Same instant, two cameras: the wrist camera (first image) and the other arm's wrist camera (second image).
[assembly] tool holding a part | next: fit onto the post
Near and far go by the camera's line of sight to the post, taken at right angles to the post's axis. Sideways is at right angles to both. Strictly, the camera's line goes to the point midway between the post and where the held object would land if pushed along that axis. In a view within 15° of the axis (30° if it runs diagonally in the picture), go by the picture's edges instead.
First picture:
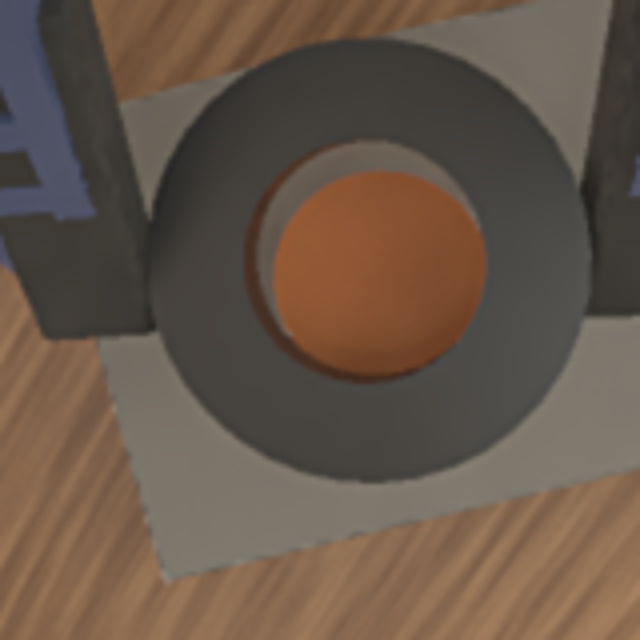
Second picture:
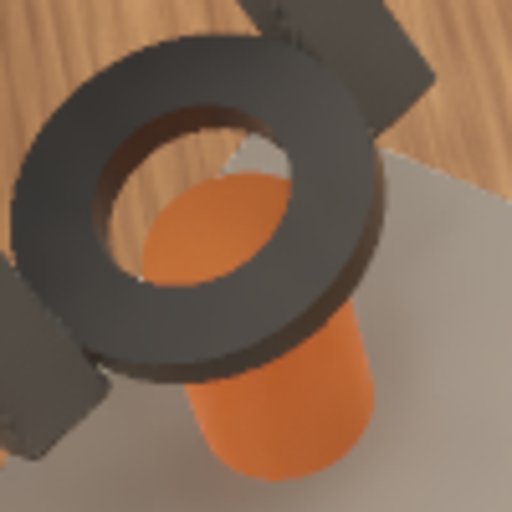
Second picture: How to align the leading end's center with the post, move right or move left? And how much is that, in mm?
Right, 1.6 mm
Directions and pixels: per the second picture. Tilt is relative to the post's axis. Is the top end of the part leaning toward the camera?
Yes
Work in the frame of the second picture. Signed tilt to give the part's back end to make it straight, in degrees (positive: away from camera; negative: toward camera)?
+5°
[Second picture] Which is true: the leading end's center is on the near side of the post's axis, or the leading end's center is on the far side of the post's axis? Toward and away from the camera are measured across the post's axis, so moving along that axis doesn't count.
Far side
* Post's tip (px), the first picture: (382, 278)
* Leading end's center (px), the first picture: (372, 258)
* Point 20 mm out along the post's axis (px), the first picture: (386, 302)
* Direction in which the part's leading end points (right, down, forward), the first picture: [0.16, -0.28, 0.95]
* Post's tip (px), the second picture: (237, 250)
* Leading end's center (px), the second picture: (207, 216)
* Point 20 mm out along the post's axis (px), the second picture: (195, 121)
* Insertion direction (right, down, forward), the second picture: [-0.01, 0.58, 0.81]
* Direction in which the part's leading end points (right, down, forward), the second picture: [0.09, 0.47, 0.88]
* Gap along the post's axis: 4.6 mm
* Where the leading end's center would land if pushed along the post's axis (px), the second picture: (216, 244)
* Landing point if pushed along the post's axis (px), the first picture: (372, 255)
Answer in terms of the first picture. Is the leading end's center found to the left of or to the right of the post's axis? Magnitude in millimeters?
Left, 0.8 mm
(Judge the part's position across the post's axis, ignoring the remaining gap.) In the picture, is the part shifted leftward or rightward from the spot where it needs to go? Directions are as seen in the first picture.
It's shifted leftward.
